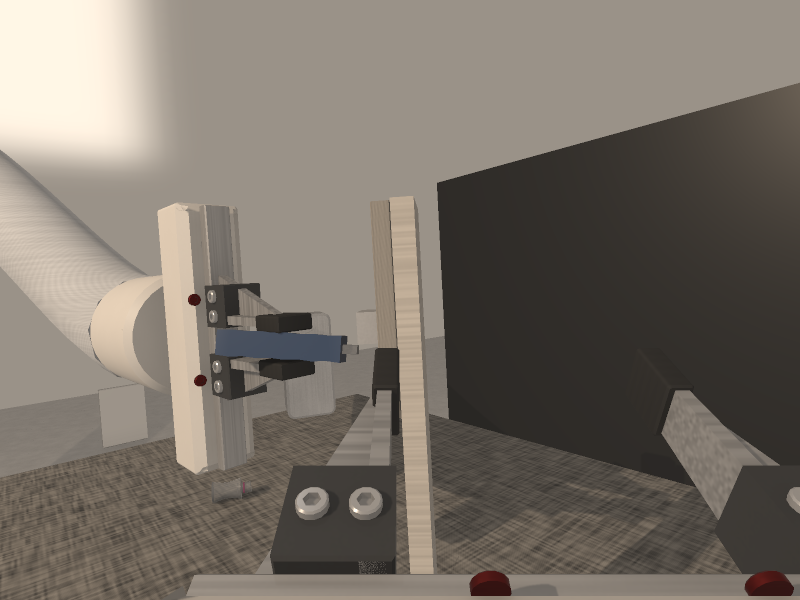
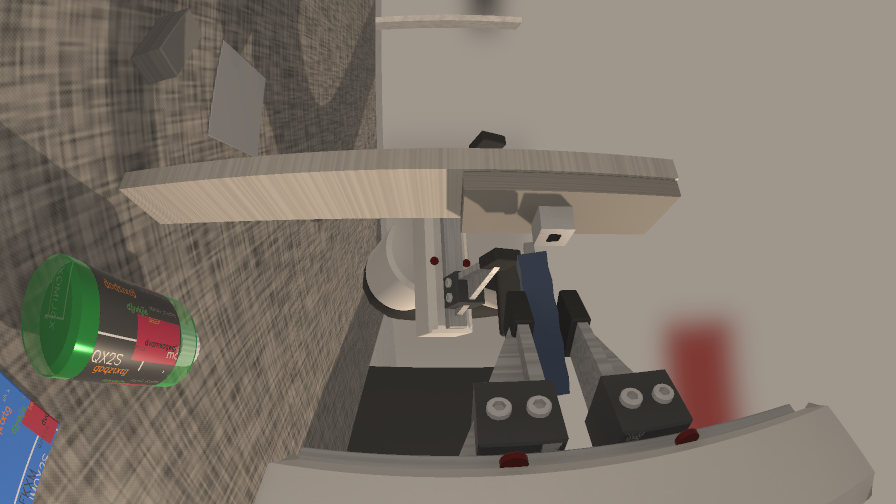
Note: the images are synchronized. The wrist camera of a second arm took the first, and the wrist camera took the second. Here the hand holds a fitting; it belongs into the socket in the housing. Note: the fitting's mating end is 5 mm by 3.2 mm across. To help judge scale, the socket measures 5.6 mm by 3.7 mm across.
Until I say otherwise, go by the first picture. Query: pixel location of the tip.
(358, 349)
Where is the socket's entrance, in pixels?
(360, 326)
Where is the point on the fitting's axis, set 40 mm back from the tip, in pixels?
(244, 343)
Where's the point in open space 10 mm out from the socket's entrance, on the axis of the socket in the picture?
(332, 327)
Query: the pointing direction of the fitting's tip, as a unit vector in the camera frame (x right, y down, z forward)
[1.00, 0.05, -0.08]
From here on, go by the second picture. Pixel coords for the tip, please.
(528, 244)
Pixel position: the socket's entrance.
(553, 238)
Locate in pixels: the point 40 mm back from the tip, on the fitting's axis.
(549, 369)
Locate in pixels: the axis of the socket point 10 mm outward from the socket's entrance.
(557, 267)
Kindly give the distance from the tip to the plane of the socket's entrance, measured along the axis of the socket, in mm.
0 mm
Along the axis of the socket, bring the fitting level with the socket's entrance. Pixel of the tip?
(528, 244)
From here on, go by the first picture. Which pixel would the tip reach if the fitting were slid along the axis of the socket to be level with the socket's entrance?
(358, 349)
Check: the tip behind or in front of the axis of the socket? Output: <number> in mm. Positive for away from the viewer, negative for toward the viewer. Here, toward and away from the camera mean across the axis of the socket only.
-4
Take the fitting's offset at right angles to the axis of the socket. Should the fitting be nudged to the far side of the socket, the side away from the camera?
Yes
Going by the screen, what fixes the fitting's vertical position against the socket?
Bring it higher
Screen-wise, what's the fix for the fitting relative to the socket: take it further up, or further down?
Take it further up on the screen.
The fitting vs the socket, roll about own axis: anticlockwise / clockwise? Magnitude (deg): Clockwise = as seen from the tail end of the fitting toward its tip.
Can't tell exactly from this view: probably between 19 degrees clockwise and 13 degrees anticlockwise. A closer look or another angle would help.
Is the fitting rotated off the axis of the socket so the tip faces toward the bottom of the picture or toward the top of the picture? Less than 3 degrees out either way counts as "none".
Down
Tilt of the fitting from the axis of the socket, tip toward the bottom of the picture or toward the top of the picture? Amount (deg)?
Down, 6 degrees
